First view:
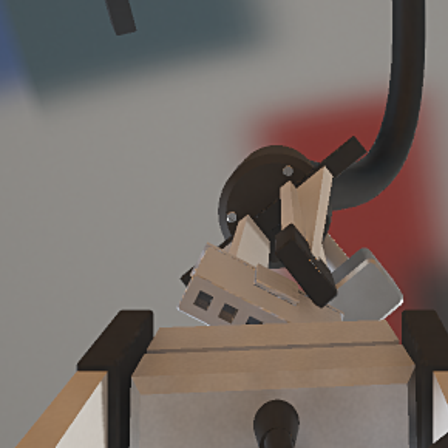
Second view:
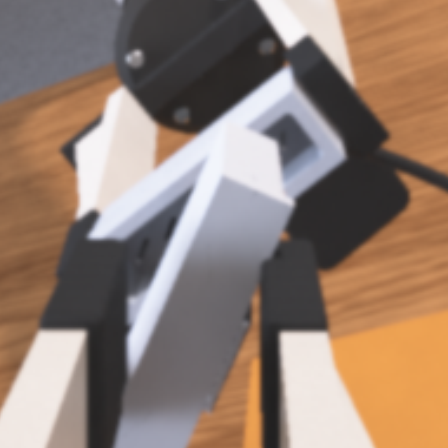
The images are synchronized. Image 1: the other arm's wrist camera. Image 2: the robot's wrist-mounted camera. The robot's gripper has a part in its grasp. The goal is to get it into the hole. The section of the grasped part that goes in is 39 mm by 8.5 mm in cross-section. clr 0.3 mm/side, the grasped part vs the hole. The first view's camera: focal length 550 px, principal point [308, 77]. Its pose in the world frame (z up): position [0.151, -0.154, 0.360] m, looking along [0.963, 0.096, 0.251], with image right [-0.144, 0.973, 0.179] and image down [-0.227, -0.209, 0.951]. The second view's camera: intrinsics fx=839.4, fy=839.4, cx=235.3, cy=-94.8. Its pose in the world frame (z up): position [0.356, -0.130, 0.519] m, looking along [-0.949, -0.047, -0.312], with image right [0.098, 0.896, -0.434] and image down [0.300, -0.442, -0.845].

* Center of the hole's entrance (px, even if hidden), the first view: [274, 360]
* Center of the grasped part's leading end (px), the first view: [265, 332]
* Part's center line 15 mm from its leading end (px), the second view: [192, 303]
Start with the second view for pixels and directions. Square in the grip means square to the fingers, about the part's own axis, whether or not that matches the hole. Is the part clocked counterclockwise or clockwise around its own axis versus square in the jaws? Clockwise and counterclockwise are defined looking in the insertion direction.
Clockwise
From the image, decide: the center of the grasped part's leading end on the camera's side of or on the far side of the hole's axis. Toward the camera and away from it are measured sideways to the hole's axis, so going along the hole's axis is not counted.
Far side
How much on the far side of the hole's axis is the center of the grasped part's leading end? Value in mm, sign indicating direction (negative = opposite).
2.2
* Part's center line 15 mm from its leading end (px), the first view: [266, 307]
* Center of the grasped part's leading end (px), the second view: [198, 252]
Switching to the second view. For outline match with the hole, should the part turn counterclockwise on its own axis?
No
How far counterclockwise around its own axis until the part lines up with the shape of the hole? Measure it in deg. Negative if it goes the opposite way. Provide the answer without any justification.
-28
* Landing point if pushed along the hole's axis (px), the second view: [205, 221]
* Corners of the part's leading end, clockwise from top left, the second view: [225, 118], [279, 142], [171, 384], [117, 361]
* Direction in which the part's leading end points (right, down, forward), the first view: [0.05, -0.06, -1.00]
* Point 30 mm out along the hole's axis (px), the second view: [188, 293]
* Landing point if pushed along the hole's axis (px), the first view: [264, 353]
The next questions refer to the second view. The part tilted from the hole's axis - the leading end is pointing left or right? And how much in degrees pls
3° left
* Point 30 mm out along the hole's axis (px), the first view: [273, 312]
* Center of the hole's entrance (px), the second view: [209, 208]
